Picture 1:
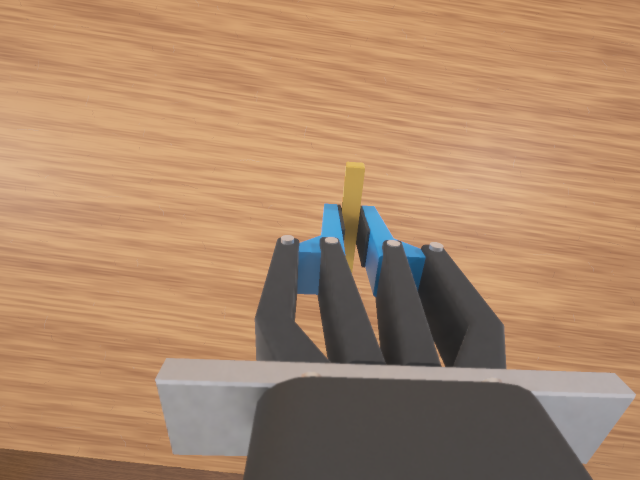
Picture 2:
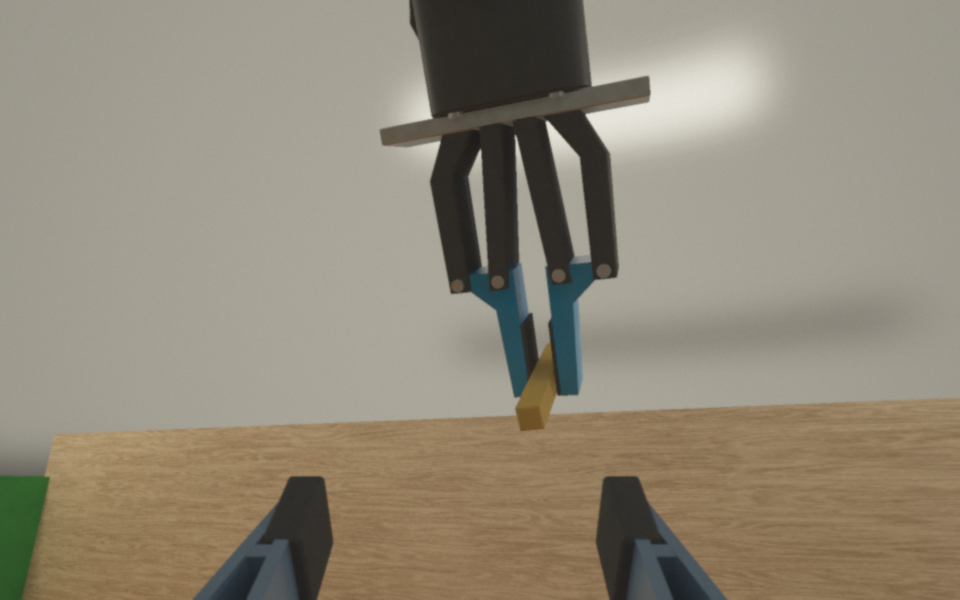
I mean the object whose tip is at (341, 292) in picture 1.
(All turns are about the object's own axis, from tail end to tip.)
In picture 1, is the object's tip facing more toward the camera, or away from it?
away
